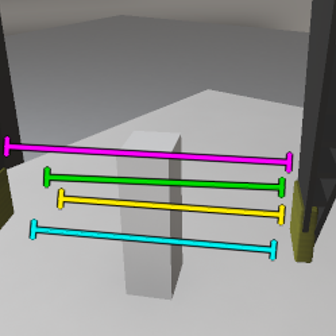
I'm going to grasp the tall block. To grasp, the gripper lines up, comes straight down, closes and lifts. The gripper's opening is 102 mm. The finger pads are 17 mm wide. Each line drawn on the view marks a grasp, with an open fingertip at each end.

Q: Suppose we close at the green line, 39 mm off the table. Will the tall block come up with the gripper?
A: Yes
